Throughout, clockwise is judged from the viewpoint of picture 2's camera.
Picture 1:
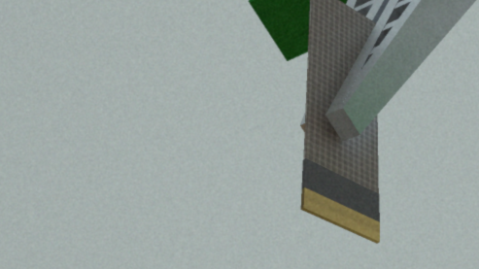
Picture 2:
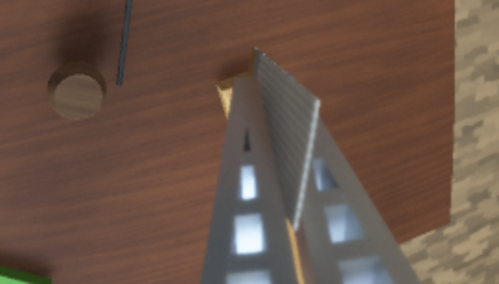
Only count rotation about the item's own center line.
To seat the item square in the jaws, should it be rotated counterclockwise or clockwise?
Counterclockwise
